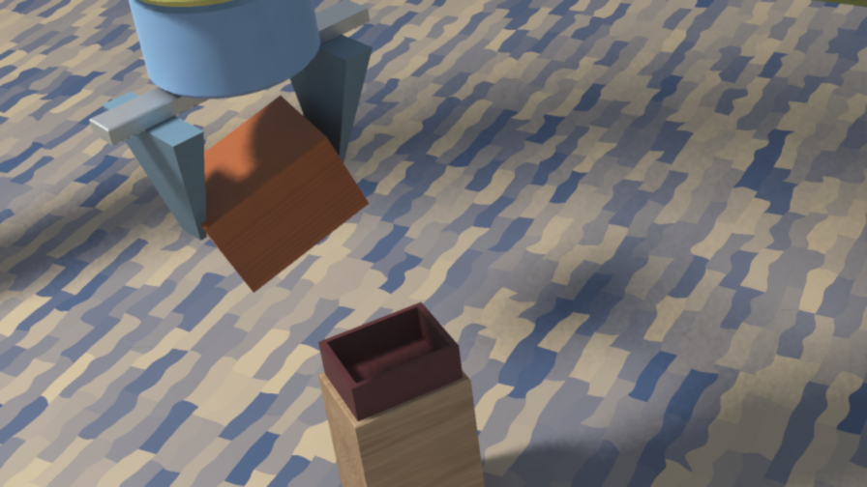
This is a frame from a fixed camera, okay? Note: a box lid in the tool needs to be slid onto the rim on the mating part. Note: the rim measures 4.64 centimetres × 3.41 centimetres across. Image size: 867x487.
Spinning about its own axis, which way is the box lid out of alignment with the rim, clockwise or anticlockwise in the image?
It's out anticlockwise.
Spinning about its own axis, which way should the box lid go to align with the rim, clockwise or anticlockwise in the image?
It should go clockwise.
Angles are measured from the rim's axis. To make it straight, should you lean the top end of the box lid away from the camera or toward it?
away
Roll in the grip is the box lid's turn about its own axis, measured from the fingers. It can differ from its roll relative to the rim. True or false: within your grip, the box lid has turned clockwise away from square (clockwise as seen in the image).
True
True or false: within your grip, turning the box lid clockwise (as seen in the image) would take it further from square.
True
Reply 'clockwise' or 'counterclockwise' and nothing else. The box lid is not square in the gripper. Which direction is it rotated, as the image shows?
clockwise
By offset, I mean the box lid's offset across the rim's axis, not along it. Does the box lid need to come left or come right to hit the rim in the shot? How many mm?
Right, 27.8 mm
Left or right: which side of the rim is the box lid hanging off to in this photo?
left
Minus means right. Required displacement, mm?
-27.8 mm
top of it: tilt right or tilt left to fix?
right
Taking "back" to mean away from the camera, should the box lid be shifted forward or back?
back
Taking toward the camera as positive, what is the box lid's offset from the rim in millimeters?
7.2 mm
